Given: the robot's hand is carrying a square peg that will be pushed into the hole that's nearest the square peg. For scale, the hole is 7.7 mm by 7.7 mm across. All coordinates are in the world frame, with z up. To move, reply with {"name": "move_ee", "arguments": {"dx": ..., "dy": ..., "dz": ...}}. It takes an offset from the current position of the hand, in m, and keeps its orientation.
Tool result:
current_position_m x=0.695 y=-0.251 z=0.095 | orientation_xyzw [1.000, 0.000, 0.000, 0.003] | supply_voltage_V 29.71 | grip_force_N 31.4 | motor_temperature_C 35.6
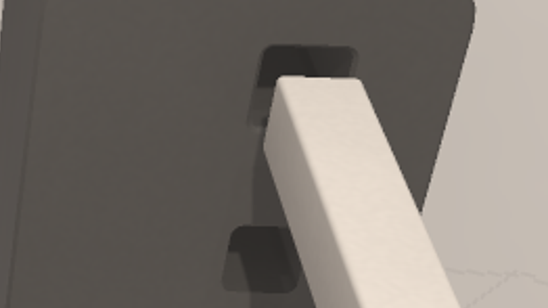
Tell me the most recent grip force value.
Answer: 31.4 N
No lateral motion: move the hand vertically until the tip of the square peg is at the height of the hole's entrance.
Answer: {"name": "move_ee", "arguments": {"dx": 0.000, "dy": 0.000, "dz": -0.005}}
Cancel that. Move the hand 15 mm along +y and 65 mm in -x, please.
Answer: {"name": "move_ee", "arguments": {"dx": -0.065, "dy": 0.015, "dz": 0.000}}
